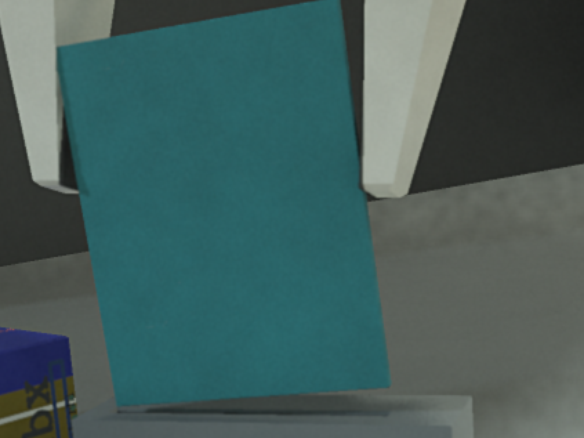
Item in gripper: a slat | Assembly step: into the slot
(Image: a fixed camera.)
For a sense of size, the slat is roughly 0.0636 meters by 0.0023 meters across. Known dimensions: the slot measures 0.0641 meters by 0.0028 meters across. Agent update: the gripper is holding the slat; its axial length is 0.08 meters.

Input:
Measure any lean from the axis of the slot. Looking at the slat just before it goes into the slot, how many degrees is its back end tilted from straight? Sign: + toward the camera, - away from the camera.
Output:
-2°
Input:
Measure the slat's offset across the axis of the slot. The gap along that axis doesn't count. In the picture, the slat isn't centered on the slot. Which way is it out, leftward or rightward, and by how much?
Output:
Rightward, 1 mm
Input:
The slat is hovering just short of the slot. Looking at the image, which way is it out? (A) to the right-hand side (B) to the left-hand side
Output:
A
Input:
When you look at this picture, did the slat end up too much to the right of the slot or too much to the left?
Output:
right
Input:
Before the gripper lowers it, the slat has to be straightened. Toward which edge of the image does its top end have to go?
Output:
Right
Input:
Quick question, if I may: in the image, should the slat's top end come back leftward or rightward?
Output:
It should come back 4° rightward.
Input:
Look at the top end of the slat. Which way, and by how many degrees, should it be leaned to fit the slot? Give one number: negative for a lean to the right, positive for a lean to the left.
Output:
-4°
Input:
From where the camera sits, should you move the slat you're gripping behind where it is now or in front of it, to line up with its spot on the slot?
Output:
Behind
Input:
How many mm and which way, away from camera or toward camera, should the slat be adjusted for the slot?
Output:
3 mm away from the camera.
